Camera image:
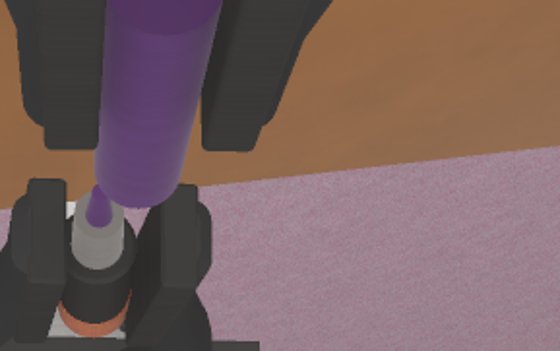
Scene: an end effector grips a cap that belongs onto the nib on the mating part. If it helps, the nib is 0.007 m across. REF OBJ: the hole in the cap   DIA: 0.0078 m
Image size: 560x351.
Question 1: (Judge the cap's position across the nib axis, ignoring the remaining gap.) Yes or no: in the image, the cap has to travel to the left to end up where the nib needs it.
Yes
